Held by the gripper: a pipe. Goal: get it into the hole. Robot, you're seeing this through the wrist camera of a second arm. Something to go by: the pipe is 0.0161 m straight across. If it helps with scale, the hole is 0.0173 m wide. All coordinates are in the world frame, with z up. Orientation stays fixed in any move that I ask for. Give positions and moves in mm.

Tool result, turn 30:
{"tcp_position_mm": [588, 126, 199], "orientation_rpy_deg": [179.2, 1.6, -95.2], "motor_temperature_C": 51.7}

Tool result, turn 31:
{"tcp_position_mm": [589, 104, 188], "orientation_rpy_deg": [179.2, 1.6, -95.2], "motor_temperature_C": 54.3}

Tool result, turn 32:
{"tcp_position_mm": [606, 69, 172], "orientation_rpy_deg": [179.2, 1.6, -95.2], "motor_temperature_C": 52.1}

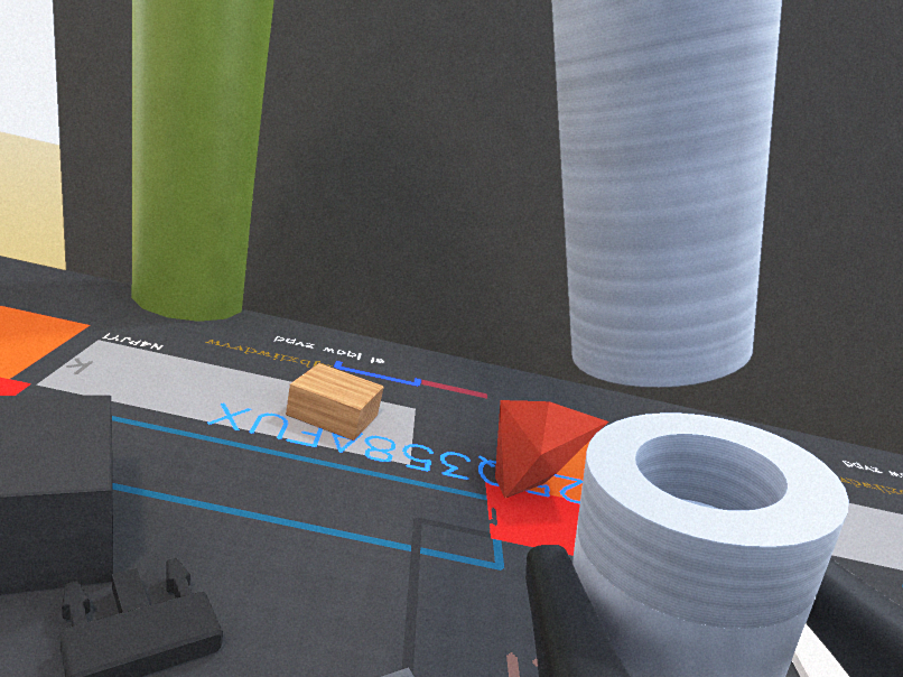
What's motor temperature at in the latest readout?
52.1 C
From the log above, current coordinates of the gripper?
[606, 69, 172]
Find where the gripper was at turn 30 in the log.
[588, 126, 199]
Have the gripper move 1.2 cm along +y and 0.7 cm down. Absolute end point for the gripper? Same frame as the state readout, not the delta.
[606, 81, 165]
